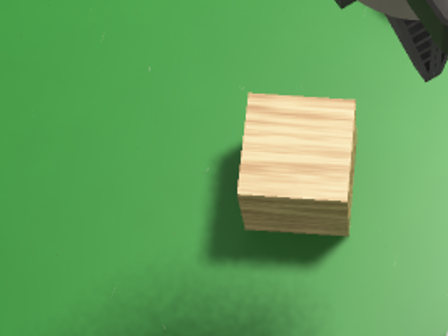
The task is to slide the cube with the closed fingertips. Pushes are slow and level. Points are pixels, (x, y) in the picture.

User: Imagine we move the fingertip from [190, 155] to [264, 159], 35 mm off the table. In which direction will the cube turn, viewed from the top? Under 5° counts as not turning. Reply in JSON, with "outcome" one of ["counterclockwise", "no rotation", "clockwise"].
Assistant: {"outcome": "no rotation"}
